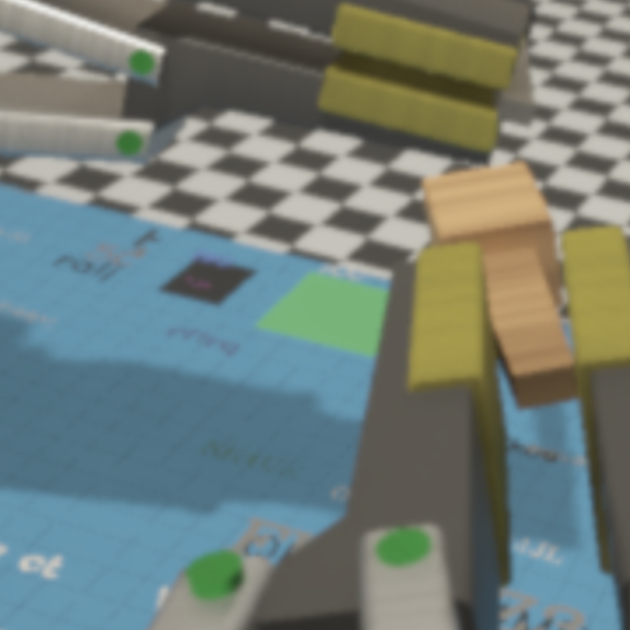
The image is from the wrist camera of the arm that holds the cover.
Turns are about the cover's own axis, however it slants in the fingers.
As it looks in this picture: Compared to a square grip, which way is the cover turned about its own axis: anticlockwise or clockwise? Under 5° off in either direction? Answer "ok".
ok

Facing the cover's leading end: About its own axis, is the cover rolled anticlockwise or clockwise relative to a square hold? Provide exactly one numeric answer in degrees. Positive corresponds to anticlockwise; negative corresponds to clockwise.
0
